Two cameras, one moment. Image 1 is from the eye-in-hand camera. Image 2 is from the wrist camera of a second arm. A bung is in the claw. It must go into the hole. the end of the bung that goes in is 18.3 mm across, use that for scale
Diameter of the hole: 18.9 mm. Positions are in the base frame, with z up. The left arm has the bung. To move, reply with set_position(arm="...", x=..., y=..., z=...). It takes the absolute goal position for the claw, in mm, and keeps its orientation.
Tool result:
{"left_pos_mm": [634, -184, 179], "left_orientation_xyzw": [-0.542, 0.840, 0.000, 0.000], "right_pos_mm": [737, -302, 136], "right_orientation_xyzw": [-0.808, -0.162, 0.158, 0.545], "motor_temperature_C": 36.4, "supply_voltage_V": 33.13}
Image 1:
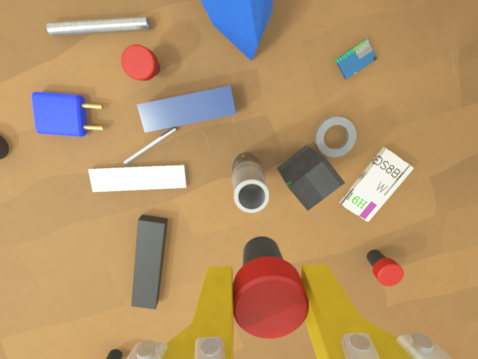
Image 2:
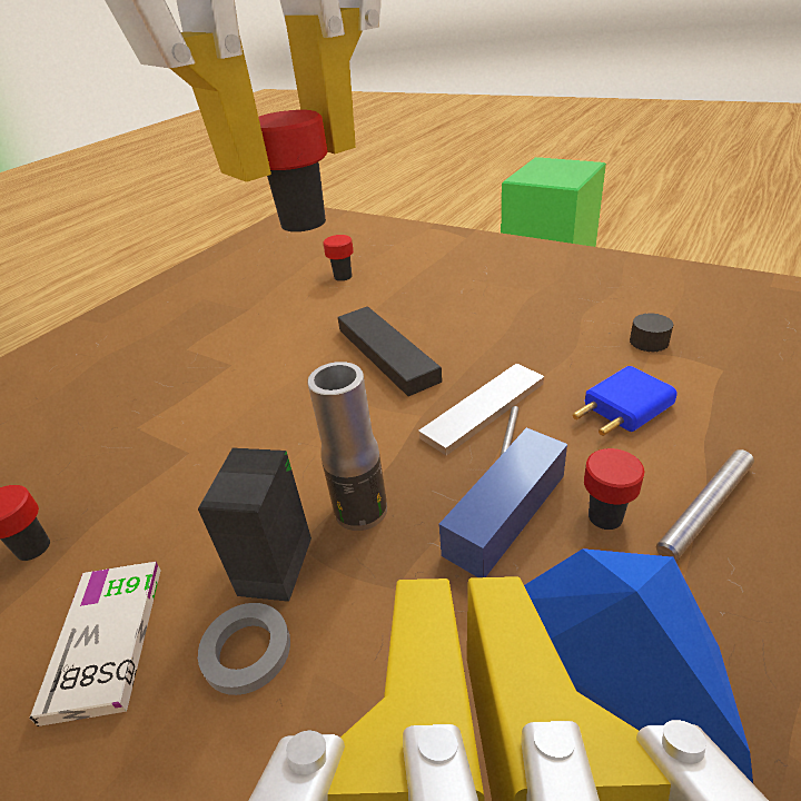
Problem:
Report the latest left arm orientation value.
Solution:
[-0.542, 0.840, 0.000, 0.000]
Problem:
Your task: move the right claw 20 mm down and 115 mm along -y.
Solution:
set_position(arm="right", x=737, y=-417, z=116)
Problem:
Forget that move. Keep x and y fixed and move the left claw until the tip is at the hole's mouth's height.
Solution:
set_position(arm="left", x=634, y=-184, z=110)
